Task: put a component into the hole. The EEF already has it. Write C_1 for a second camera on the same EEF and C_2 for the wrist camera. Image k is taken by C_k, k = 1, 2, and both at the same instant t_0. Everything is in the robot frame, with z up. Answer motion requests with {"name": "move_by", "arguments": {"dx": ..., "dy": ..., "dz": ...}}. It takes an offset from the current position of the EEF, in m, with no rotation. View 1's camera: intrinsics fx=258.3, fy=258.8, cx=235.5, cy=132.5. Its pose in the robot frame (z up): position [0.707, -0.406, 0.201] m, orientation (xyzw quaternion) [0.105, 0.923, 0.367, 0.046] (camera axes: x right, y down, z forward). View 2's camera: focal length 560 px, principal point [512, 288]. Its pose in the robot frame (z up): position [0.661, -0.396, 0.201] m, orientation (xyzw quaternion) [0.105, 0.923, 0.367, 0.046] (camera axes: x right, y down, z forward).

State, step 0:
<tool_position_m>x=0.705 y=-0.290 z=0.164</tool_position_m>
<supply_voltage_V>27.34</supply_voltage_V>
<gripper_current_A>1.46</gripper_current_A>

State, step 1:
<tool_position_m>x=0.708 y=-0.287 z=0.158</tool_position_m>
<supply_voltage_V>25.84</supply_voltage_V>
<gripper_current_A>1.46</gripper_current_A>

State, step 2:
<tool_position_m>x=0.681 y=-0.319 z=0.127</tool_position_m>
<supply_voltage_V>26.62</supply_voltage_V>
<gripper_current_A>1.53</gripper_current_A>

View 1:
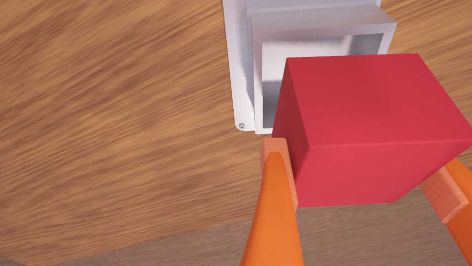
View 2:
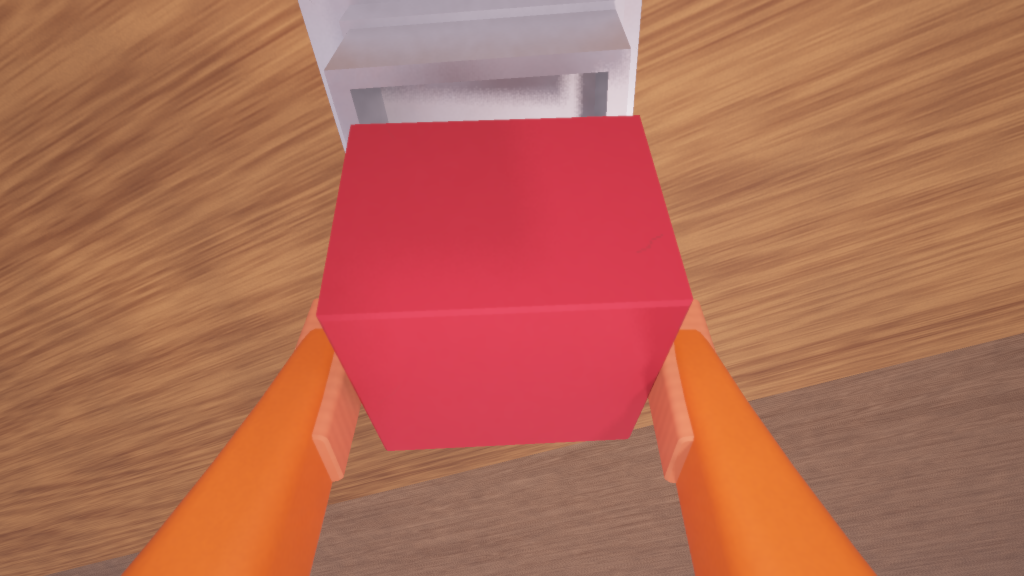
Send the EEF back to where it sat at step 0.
{"name": "move_by", "arguments": {"dx": 0.024, "dy": 0.029, "dz": 0.037}}

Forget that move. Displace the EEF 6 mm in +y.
{"name": "move_by", "arguments": {"dx": 0.000, "dy": 0.006, "dz": 0.000}}

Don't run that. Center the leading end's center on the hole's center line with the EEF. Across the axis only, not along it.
{"name": "move_by", "arguments": {"dx": 0.004, "dy": 0.006, "dz": 0.000}}
